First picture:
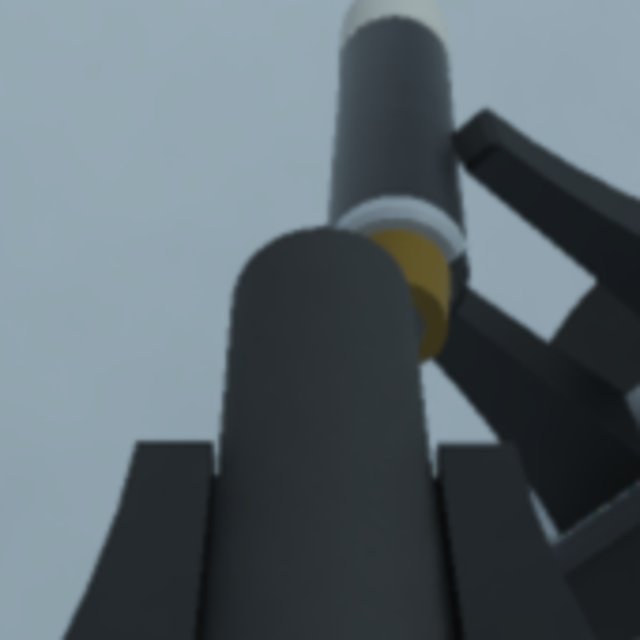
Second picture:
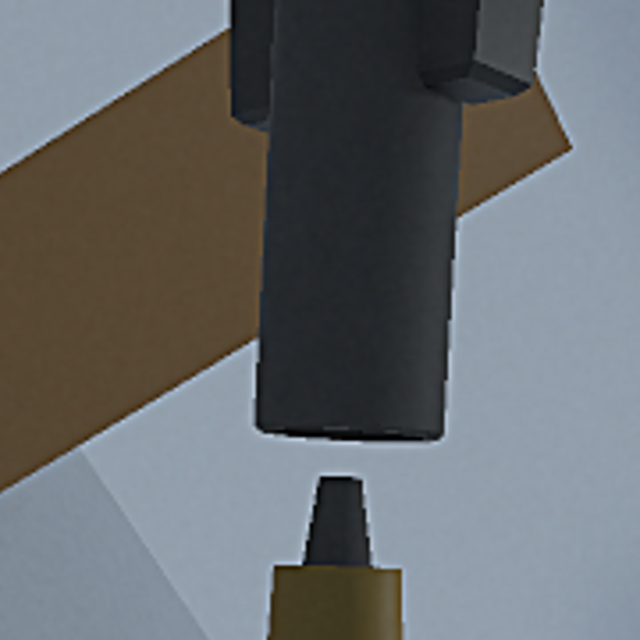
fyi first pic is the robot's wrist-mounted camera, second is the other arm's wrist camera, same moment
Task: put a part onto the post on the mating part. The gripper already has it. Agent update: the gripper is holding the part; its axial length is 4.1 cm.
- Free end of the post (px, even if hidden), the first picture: [396, 363]
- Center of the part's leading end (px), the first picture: [321, 305]
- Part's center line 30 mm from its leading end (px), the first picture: [326, 619]
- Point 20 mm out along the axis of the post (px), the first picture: [398, 545]
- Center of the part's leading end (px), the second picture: [348, 435]
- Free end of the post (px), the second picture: [340, 478]
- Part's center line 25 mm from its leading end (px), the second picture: [371, 21]
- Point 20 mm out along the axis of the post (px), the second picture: [351, 122]
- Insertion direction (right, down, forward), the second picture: [-0.03, 1.00, 0.02]
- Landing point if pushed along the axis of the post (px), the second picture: [346, 489]
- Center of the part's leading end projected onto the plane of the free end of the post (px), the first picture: [323, 281]

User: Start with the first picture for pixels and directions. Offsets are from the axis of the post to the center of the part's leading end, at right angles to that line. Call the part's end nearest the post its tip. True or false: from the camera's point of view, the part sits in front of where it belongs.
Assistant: True

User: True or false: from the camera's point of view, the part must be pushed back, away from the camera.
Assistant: True

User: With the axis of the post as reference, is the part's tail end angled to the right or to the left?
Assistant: Right

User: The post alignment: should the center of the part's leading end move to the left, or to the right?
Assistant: Right

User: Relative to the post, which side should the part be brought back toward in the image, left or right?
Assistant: Right

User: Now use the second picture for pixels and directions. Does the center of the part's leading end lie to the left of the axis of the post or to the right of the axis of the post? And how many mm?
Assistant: 0 mm
